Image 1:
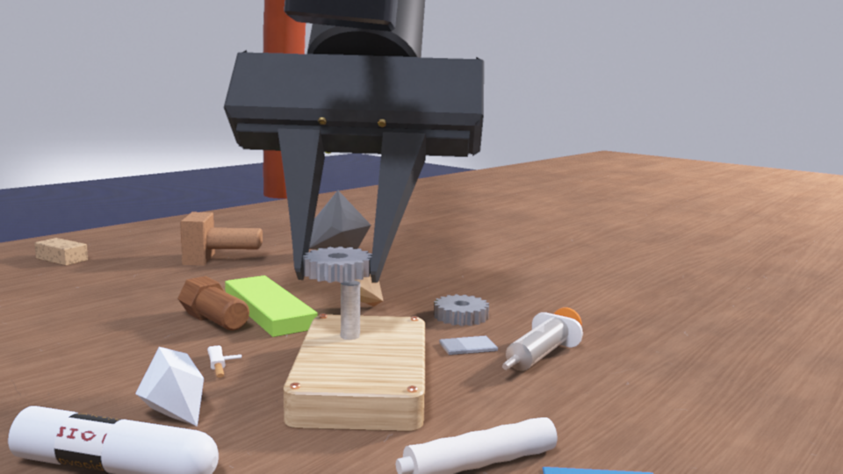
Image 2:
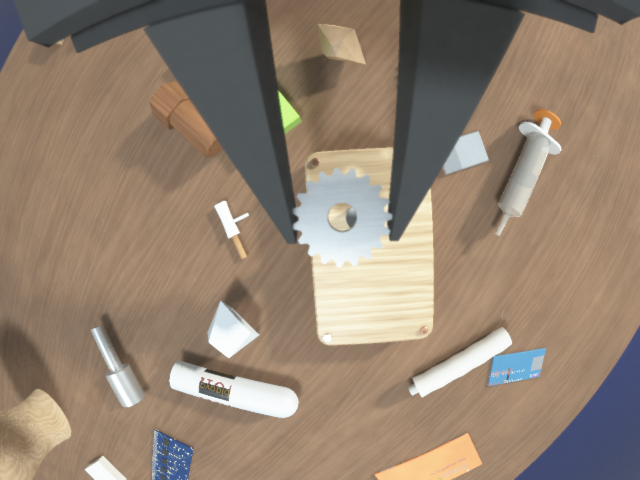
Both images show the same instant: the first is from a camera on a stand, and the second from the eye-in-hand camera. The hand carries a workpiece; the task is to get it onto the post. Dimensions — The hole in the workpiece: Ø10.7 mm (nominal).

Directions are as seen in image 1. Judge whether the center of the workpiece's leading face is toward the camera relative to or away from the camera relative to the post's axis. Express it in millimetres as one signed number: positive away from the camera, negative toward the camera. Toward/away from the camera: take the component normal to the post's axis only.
+2.0
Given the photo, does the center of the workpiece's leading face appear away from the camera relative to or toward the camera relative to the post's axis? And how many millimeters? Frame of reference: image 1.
away, 2.0 mm
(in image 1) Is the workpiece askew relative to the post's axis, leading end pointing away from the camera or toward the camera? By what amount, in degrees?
0°
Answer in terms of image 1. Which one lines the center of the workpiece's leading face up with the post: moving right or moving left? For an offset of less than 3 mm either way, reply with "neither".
right
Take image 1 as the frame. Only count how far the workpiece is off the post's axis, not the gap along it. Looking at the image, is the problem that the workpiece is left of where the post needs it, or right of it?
It's left of it.
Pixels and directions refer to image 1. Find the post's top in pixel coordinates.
(350, 283)
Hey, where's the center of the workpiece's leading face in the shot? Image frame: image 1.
(338, 272)
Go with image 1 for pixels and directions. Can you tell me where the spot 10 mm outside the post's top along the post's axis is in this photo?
(350, 264)
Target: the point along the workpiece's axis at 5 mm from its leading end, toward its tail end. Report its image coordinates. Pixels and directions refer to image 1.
(338, 263)
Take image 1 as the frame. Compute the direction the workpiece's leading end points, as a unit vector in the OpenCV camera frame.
[-0.02, 0.97, 0.23]
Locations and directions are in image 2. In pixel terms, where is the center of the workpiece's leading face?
(342, 216)
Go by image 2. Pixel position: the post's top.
(358, 218)
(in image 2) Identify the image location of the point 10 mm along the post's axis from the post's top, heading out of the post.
(360, 219)
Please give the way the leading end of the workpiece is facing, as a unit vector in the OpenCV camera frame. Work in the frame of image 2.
[0.08, -0.11, 0.99]
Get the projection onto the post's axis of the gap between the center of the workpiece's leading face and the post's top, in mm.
5.3 mm
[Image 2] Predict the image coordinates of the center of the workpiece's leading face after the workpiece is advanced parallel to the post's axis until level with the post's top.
(342, 216)
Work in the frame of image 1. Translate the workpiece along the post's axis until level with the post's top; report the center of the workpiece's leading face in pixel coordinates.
(338, 282)
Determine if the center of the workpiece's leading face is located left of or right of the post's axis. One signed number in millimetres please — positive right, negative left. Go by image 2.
-6.7
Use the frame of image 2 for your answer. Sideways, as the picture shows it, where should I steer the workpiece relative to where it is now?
Further right
